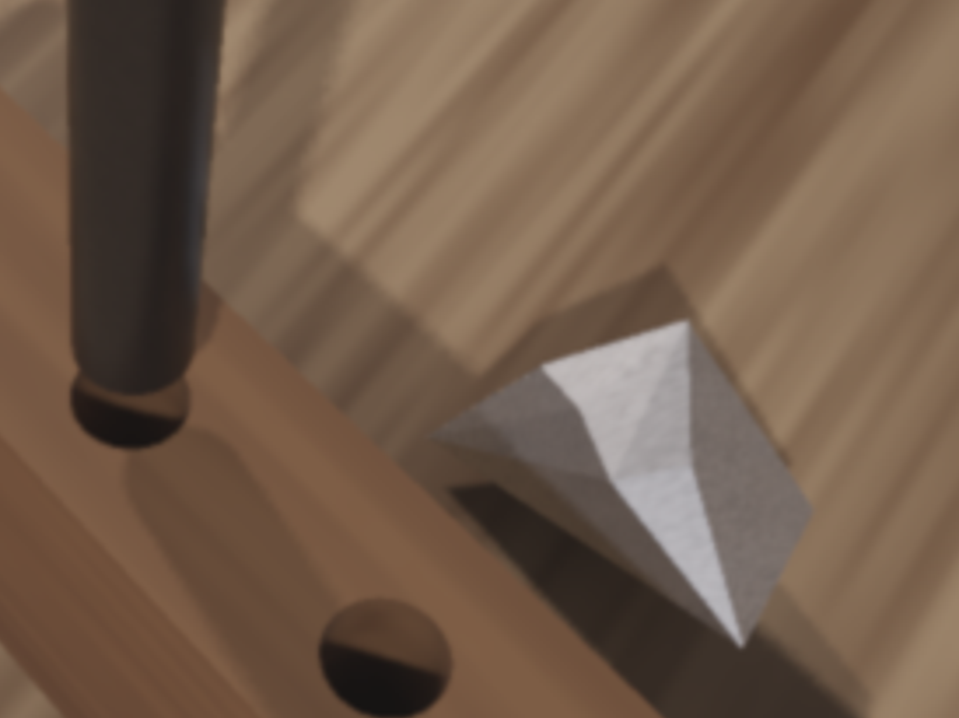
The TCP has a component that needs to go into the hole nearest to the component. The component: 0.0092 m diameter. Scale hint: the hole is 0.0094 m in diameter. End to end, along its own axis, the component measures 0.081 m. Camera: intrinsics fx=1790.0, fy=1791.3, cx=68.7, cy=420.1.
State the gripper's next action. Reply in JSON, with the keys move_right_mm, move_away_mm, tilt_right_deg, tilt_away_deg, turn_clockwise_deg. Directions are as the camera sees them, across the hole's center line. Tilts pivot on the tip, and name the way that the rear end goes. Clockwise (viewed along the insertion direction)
{"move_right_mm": 0.0, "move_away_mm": 0.1, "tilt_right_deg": 1, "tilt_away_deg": 0, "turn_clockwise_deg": 0}
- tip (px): (133, 342)
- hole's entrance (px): (130, 397)
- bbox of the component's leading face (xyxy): [70, 292, 195, 395]
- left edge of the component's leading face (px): (70, 340)
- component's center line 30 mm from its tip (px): (144, 53)
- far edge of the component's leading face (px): (135, 292)
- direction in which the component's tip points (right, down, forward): [0.01, 0.53, 0.85]
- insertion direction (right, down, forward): [0.00, 0.53, 0.85]
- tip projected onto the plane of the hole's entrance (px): (130, 398)
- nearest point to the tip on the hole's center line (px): (133, 342)
